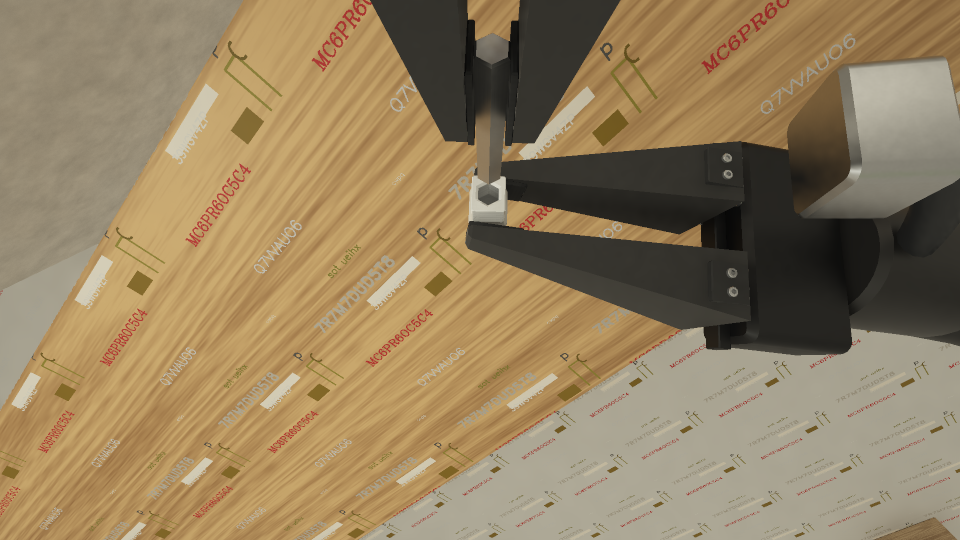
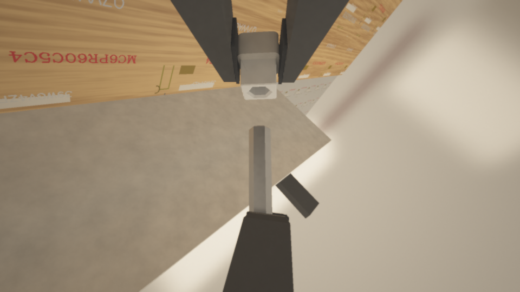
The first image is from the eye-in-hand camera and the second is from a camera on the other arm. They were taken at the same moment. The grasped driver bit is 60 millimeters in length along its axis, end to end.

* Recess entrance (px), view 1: x=488, y=193
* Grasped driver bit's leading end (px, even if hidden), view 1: x=489, y=173
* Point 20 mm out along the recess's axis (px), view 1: x=489, y=169
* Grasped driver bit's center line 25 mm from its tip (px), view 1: x=490, y=135
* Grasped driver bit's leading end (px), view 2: x=259, y=128
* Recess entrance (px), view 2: x=259, y=92
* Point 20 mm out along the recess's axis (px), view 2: x=259, y=133
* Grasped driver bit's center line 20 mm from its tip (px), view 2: x=260, y=172
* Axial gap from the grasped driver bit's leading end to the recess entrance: 18 mm
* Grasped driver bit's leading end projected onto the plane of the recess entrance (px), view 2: x=259, y=92
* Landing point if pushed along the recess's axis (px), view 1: x=488, y=193
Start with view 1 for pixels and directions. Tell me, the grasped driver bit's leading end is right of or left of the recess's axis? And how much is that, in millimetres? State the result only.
0 mm
